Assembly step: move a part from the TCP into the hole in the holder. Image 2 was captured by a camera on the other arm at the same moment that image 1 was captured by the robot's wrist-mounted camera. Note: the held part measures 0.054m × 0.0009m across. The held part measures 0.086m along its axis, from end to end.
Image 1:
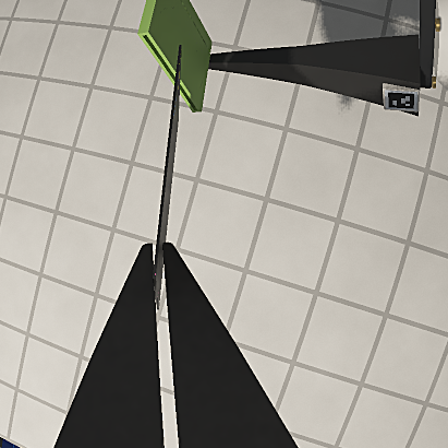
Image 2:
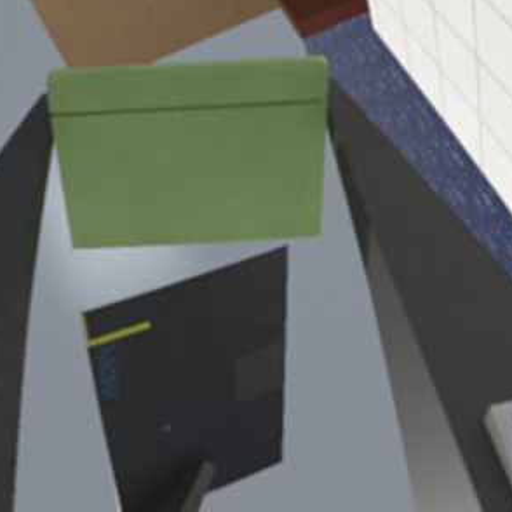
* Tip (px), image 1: (178, 87)
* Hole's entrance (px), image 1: (172, 76)
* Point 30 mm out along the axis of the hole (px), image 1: (161, 136)
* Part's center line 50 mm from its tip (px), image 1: (166, 199)
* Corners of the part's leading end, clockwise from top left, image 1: (179, 46), (181, 47), (178, 120), (176, 120)
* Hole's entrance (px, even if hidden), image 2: (196, 237)
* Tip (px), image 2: (189, 278)
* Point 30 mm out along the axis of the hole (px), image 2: (201, 328)
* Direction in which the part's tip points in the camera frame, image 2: [-0.03, -0.91, -0.42]
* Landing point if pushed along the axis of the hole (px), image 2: (187, 251)
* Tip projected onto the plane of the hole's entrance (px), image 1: (181, 71)
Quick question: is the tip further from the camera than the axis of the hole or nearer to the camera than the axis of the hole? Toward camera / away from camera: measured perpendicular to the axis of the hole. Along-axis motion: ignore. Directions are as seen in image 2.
Nearer
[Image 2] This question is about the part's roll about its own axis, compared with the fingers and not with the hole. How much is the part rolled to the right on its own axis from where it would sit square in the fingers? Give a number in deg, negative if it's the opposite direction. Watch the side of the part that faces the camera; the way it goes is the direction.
0
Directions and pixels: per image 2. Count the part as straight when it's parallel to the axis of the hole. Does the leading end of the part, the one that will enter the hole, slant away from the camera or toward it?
away
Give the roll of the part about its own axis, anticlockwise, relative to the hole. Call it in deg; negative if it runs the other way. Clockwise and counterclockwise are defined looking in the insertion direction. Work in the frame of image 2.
-24
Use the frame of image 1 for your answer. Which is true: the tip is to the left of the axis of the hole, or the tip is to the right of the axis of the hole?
Right
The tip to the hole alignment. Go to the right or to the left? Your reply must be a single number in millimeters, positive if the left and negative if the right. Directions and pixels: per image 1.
3.3
